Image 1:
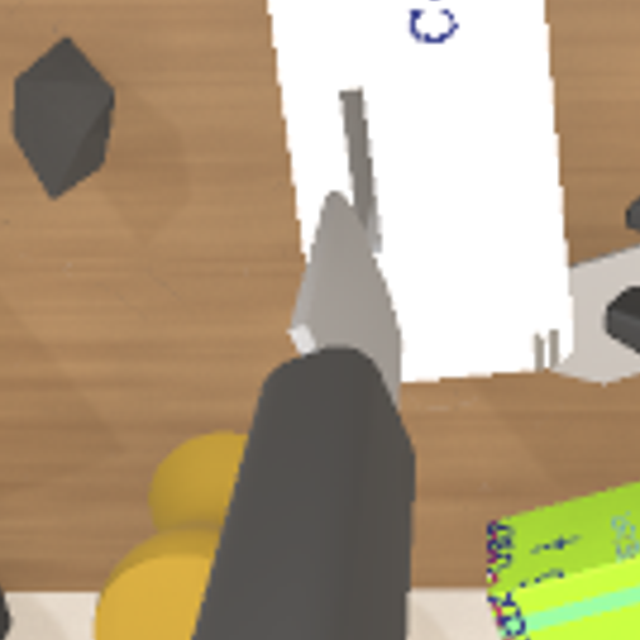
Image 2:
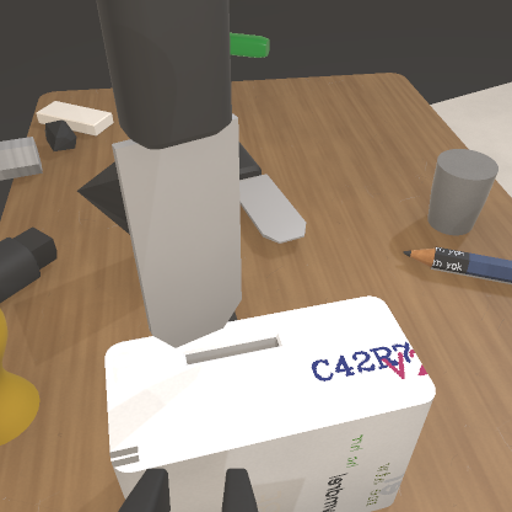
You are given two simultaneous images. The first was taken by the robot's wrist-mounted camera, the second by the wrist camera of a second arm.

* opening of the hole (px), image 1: (361, 175)
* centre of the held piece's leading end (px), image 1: (367, 248)
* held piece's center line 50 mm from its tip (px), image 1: (343, 403)
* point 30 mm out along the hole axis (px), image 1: (342, 247)
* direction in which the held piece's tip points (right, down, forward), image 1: [-0.03, -0.30, 0.95]
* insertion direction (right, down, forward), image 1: [-0.01, -0.30, 0.95]
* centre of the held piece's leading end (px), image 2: (199, 336)
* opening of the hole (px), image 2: (232, 348)
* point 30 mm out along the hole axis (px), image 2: (228, 259)
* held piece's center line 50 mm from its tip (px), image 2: (180, 153)
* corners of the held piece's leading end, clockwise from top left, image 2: (174, 345), (222, 325), (223, 328), (175, 348)
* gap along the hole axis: 7.6 mm
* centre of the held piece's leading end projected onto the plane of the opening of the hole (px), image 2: (201, 356)
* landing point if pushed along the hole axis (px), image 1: (371, 229)

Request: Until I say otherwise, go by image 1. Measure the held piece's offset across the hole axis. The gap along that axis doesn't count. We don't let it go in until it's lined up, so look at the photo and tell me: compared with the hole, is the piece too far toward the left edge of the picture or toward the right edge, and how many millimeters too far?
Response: Toward the right edge, 3.2 mm

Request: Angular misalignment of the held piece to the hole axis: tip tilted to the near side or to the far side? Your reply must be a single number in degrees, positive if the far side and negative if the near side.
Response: 1

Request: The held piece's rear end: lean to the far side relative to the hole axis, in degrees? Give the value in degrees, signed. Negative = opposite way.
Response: -1

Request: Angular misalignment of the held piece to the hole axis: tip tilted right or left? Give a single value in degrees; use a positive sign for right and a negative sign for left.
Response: -1

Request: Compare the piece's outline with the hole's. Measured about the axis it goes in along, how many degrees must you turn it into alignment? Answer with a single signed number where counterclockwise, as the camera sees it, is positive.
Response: -16 degrees

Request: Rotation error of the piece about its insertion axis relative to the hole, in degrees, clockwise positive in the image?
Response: -16

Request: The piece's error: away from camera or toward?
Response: Away from the camera.

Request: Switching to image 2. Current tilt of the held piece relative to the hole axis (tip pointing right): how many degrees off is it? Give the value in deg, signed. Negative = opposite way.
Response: 0
